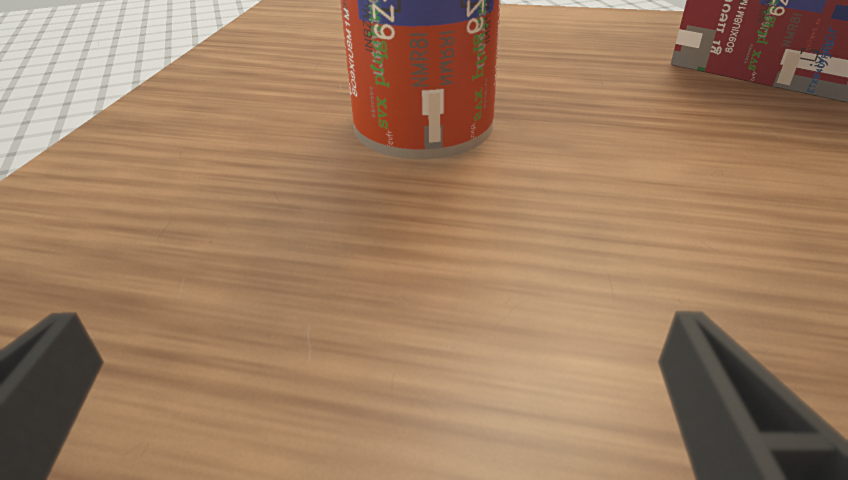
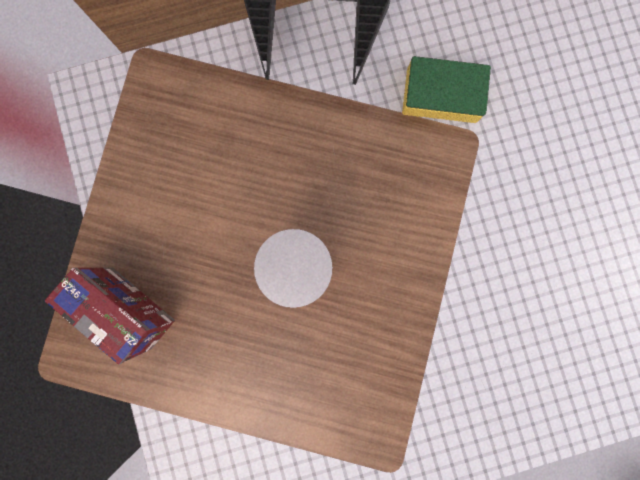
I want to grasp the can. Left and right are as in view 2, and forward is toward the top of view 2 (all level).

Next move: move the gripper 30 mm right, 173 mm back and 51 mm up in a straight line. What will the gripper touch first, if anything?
The can
